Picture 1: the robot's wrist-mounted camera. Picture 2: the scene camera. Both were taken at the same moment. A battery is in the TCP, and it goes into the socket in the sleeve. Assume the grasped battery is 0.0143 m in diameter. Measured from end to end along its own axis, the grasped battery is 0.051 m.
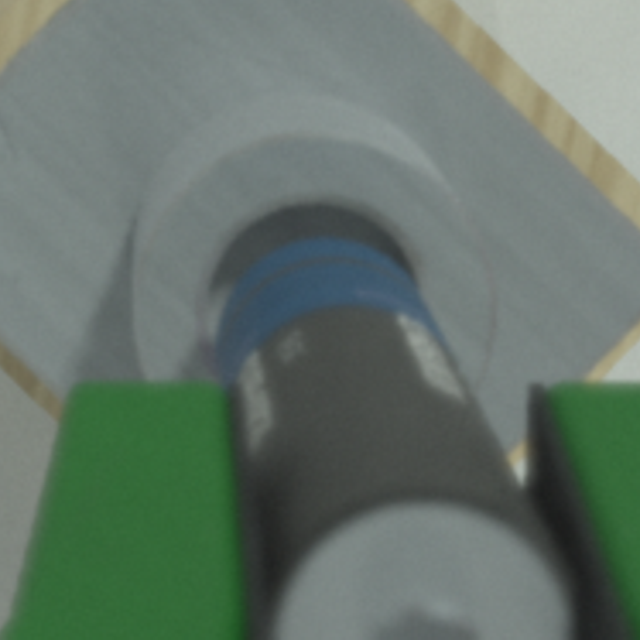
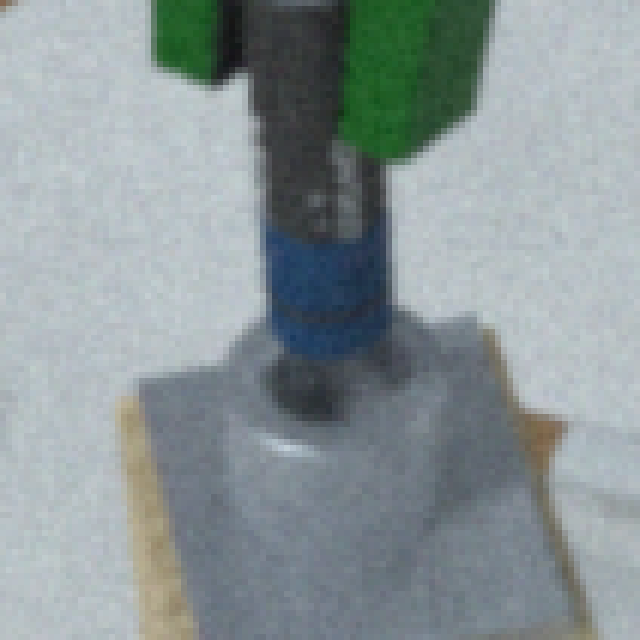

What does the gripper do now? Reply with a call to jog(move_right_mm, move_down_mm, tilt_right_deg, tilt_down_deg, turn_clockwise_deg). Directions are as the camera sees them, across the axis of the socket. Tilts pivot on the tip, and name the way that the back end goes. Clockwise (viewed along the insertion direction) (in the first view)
jog(0.0, -0.1, 0, 0, 0)
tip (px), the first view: (324, 345)
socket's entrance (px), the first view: (315, 313)
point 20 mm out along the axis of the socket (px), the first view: (341, 397)
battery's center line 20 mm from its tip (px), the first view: (355, 440)
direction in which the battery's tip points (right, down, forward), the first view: [0.00, -0.02, 1.00]
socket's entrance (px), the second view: (335, 370)
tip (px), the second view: (331, 315)
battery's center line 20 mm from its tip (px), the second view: (322, 180)
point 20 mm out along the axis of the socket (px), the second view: (325, 237)
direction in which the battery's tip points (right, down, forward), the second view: [-0.02, 0.79, 0.61]
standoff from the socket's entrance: 0.0083 m
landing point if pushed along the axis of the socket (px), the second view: (335, 370)
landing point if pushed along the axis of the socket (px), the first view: (314, 313)
